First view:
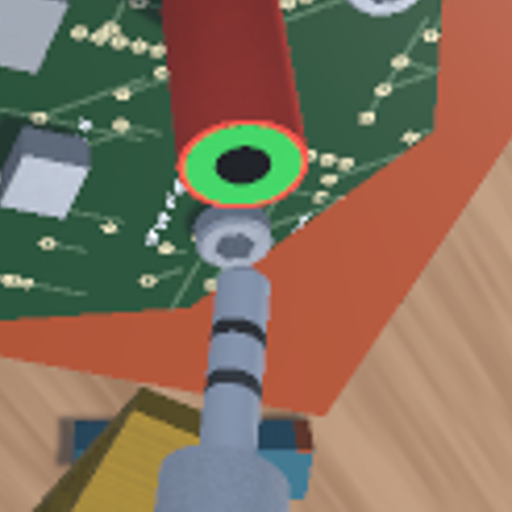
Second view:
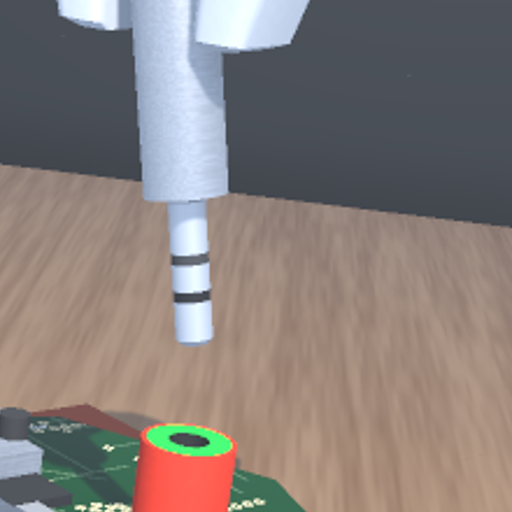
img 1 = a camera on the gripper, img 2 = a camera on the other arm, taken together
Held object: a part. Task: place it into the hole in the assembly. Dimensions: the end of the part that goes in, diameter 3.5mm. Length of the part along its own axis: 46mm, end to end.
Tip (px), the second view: (194, 343)
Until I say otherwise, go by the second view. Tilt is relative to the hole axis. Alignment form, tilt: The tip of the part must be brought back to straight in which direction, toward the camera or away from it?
The tip must be brought back 4° away from the camera.
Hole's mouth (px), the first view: (243, 165)
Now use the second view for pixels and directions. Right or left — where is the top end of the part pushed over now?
It is pushed over to the left.
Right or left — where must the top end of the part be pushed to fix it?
It must be pushed to the right.
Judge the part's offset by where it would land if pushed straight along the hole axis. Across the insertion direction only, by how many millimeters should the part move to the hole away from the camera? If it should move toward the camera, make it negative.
-0.9 mm
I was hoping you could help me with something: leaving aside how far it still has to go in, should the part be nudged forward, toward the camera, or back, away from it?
forward
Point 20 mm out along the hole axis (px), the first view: (281, 432)
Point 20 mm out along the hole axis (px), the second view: (217, 237)
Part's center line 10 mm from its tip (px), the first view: (230, 419)
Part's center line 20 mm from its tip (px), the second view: (182, 129)
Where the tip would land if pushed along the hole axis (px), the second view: (181, 436)
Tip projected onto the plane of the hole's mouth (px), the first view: (228, 161)
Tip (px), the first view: (244, 277)
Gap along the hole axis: 9.4 mm
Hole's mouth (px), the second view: (189, 440)
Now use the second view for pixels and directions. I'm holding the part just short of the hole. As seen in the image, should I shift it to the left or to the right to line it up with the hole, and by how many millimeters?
To the right, 0.7 mm
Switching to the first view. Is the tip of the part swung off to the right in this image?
Yes.
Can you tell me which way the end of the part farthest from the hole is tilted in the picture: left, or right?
Left
